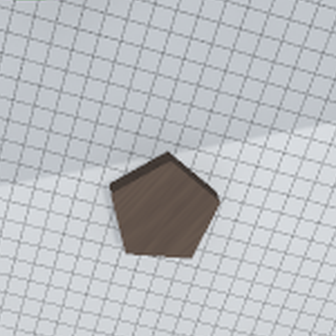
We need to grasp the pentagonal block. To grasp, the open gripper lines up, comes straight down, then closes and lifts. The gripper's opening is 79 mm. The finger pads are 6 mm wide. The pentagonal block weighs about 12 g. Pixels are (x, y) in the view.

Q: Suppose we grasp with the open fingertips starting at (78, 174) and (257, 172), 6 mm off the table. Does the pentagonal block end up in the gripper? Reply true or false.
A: false
